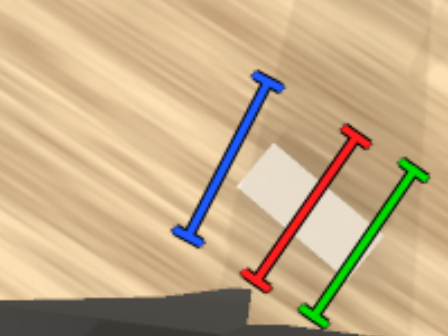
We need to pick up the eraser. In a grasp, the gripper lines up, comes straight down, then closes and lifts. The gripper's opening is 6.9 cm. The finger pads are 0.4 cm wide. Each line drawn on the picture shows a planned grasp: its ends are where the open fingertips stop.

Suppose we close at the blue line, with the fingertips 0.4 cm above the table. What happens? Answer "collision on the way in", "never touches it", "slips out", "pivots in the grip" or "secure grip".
never touches it
